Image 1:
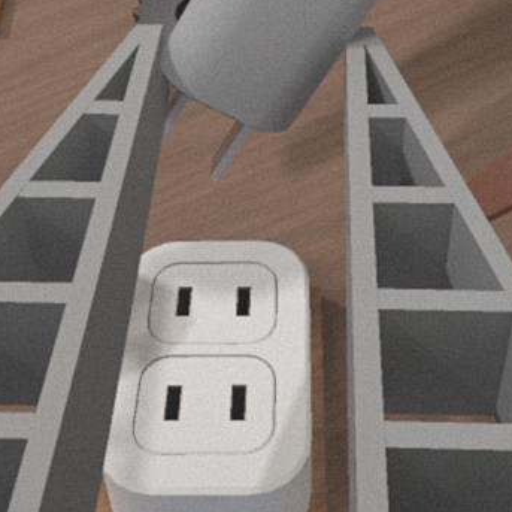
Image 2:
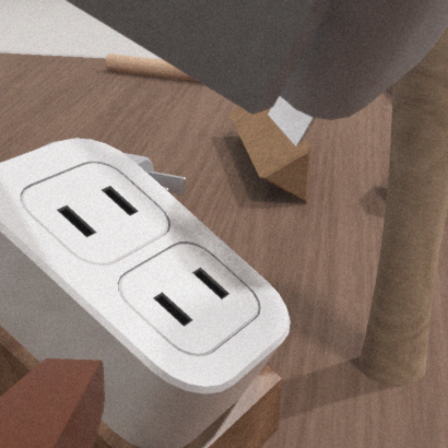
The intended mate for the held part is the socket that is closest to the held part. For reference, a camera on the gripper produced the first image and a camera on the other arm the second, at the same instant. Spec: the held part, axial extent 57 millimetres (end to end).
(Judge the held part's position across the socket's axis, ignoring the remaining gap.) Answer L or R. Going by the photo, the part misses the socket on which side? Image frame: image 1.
L
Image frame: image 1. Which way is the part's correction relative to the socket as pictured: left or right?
Right
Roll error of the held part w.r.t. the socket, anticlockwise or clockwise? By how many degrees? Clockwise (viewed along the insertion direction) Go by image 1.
Clockwise, 1.6°
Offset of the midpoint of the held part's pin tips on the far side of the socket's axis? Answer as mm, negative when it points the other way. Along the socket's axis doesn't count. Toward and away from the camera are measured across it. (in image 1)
0.5
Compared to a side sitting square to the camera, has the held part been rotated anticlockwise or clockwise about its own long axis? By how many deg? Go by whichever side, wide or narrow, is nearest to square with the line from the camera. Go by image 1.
Anticlockwise, 13.7°
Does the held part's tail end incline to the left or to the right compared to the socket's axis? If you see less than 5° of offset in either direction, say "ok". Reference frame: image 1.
Right
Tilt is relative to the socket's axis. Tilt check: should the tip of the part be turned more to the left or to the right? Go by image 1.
right
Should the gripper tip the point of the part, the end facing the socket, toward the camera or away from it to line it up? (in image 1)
Away from it
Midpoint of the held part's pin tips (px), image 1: (183, 156)
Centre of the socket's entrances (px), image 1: (213, 301)
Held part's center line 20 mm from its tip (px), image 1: (234, 77)
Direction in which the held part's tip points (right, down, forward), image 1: [-0.50, 0.75, 0.43]
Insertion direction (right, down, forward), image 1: [0.01, 0.79, 0.62]
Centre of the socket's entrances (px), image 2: (192, 295)
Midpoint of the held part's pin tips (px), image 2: (314, 105)
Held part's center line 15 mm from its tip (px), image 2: (346, 48)
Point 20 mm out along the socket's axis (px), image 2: (239, 217)
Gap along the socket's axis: 42.3 mm
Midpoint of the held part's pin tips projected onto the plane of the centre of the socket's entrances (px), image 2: (202, 289)
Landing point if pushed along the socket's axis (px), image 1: (199, 301)
